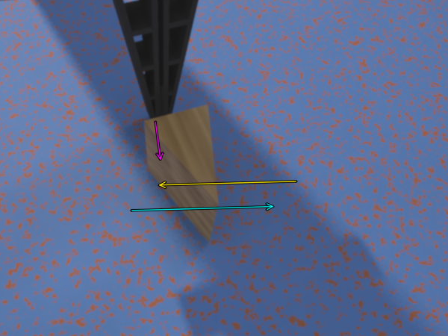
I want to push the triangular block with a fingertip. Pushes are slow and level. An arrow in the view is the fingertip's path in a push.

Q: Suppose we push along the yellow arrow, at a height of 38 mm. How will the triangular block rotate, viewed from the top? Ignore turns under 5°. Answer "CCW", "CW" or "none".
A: CW
